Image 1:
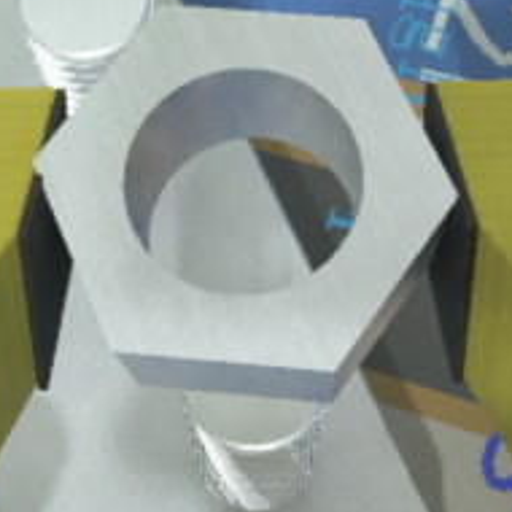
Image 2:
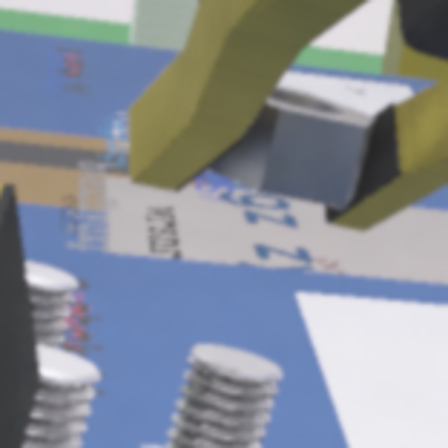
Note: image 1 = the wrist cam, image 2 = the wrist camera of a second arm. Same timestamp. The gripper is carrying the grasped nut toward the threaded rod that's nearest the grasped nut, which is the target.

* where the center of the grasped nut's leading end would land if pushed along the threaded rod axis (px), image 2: (226, 351)
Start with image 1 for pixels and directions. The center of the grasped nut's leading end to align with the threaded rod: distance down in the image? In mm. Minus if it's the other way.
5.0
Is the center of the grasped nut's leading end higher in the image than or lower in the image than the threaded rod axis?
higher
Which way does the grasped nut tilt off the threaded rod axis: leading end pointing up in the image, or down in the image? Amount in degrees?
up, 4°
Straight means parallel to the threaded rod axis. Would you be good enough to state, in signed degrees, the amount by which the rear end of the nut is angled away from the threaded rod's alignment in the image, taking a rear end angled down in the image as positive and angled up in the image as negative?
+4°
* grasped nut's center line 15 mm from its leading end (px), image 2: (292, 108)
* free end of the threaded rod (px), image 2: (237, 358)
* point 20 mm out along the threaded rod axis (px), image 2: (263, 265)
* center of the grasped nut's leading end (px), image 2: (273, 180)
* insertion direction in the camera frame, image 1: [-0.01, 0.36, 0.93]
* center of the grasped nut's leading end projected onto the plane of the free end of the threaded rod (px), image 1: (253, 335)
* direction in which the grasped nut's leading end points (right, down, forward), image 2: [-0.27, 0.93, 0.25]
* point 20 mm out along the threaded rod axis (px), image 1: (254, 330)
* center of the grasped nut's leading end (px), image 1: (253, 235)
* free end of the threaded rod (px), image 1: (254, 373)
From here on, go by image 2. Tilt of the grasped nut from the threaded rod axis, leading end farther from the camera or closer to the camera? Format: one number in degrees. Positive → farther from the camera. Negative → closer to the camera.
4
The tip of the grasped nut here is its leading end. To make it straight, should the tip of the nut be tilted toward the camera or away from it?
The tip should be tilted 4° toward the camera.
